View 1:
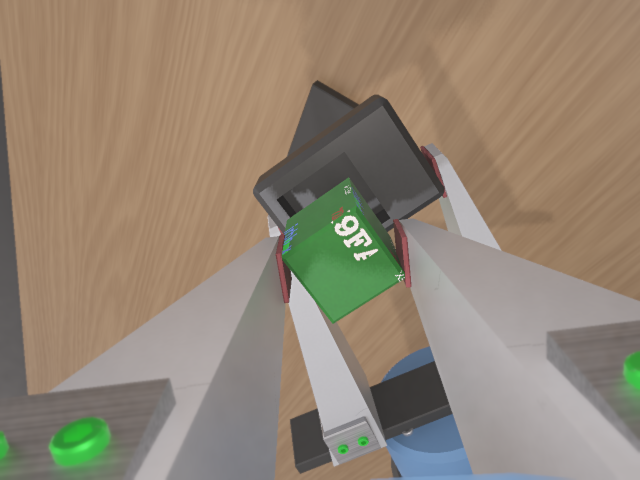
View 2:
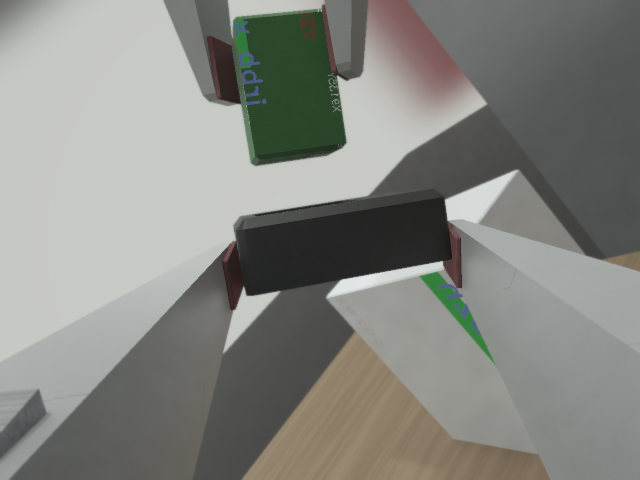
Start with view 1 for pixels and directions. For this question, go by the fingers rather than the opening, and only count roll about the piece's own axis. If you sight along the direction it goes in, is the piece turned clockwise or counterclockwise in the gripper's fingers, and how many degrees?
Counterclockwise, 28 degrees
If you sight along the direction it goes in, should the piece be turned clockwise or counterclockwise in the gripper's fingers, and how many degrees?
Clockwise, 28 degrees
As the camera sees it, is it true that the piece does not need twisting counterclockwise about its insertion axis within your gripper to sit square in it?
Yes
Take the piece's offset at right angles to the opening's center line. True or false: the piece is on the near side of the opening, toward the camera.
False
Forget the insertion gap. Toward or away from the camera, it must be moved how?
Toward the camera
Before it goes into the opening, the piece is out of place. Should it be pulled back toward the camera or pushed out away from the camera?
Pulled back
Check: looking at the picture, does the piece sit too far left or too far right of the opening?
Too far right
